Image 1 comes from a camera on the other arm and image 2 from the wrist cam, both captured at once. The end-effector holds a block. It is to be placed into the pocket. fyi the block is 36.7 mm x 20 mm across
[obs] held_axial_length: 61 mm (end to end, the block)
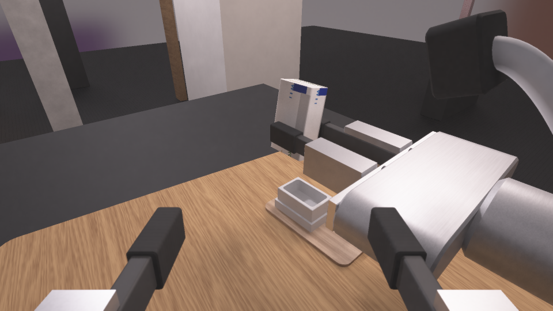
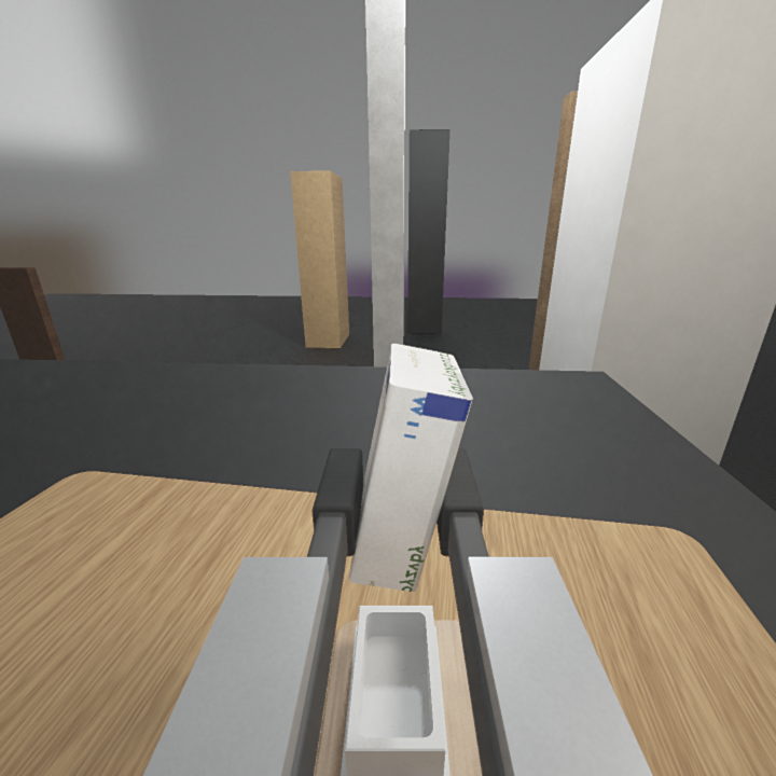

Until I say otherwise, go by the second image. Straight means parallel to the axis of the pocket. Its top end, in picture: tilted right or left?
right
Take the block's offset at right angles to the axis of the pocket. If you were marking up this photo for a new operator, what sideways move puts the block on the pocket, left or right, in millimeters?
Right, 3 mm
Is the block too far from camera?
Yes
